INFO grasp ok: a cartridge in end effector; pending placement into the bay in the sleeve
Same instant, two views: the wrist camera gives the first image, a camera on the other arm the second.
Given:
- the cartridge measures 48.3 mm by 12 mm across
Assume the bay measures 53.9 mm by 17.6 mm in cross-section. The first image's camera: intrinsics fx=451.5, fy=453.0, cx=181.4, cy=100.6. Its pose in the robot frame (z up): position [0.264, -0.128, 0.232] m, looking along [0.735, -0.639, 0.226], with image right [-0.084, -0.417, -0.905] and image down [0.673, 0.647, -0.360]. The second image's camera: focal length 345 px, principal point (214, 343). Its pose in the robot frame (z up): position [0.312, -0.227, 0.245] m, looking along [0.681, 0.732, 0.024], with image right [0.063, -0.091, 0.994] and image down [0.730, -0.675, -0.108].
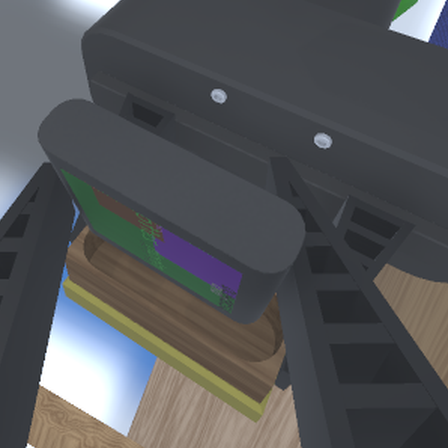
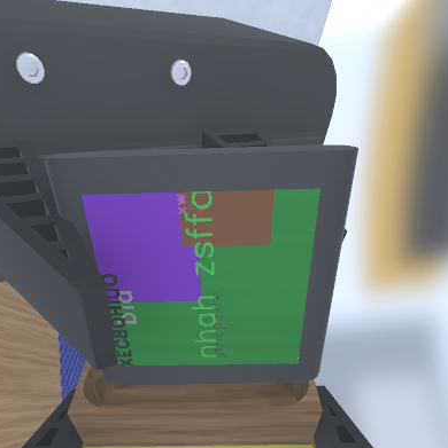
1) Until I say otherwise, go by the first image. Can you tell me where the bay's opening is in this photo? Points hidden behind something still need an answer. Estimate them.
(180, 278)

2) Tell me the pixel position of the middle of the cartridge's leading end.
(173, 252)

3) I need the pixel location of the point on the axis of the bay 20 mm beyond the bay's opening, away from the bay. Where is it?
(186, 237)

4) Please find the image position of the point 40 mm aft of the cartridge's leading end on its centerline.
(162, 182)

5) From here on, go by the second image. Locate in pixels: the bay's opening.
(196, 376)

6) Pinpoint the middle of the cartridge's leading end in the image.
(209, 366)

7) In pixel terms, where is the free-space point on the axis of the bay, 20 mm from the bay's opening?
(190, 313)

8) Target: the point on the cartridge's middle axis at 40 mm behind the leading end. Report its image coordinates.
(201, 170)

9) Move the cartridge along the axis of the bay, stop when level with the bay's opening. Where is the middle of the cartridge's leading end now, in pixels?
(210, 383)

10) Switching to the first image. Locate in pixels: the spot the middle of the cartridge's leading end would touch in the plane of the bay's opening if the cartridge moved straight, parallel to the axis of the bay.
(172, 264)

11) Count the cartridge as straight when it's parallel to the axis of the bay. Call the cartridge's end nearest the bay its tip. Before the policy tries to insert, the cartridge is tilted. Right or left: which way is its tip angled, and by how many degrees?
Right, 4 degrees

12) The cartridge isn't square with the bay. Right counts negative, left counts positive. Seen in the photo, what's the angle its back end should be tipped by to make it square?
-4°

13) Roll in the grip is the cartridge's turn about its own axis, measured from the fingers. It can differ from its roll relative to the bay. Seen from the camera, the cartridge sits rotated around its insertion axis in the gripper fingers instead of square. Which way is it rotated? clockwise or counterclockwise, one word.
clockwise

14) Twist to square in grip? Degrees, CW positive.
-31°

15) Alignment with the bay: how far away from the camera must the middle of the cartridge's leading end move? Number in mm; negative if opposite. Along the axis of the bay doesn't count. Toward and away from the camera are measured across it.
-3.2

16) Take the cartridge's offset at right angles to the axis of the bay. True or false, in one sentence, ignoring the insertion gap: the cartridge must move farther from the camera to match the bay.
False, it must not move farther from the camera.

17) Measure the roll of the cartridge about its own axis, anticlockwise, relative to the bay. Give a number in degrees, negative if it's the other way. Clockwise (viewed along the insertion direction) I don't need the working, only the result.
-1

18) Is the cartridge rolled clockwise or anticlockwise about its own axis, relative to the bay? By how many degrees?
clockwise, 1 deg

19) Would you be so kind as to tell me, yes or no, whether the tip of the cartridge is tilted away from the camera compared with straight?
Yes

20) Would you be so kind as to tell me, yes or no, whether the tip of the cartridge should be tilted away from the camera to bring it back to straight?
No
